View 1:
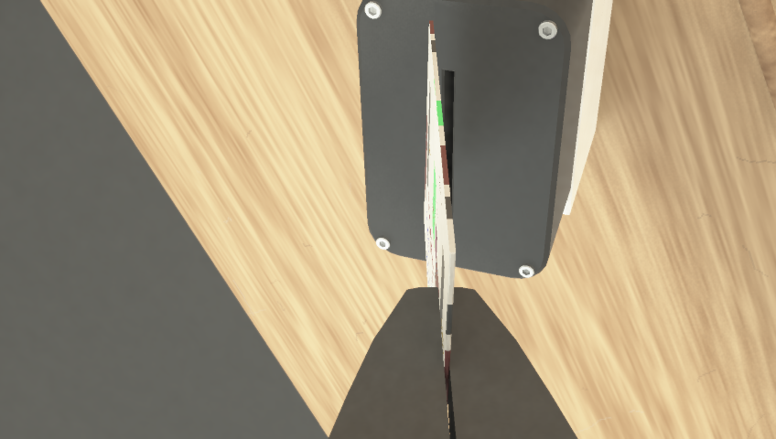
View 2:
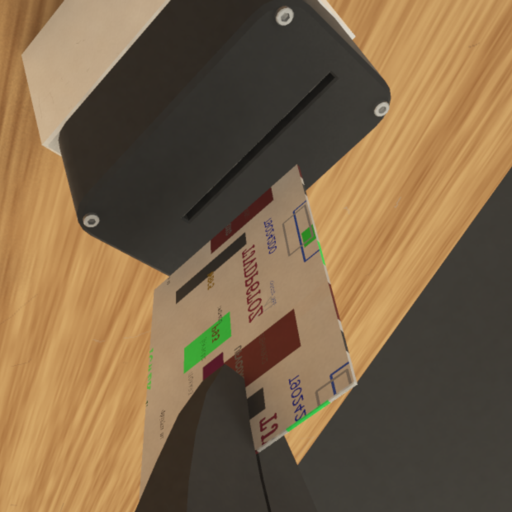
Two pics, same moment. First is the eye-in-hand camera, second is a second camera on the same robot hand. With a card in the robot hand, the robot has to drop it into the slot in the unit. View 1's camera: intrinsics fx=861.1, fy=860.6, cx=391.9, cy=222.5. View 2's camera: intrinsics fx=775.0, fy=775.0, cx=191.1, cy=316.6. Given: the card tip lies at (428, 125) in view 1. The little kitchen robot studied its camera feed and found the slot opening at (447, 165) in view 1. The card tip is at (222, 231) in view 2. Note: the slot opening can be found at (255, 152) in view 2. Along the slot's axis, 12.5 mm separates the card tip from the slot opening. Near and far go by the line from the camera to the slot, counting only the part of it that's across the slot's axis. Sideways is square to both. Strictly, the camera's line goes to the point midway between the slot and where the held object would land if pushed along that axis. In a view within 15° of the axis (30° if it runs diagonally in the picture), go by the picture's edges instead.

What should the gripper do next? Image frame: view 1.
Tilt the card's rear end 17 degrees left and 9 degrees farther from the camera, pivoting on its tip. Shift the card 0.0094 m right and 0.0169 m farther from the camera. Then guide it straight in.
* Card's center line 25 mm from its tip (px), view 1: (432, 181)
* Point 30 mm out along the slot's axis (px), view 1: (412, 230)
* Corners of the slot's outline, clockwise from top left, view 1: (443, 71), (453, 72), (450, 247), (442, 246)
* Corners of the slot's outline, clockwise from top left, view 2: (183, 218), (330, 73), (336, 78), (189, 221)
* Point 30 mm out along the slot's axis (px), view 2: (293, 223)
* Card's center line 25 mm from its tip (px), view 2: (226, 281)
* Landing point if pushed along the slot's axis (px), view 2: (210, 202)
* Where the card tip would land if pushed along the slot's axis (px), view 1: (442, 101)

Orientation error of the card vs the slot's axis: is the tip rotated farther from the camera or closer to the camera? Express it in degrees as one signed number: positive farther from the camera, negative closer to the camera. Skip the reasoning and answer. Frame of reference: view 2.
17

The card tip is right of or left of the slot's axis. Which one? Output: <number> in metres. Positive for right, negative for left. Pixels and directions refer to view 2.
-0.0172

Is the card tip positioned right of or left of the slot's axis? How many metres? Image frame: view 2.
0.0172 m left
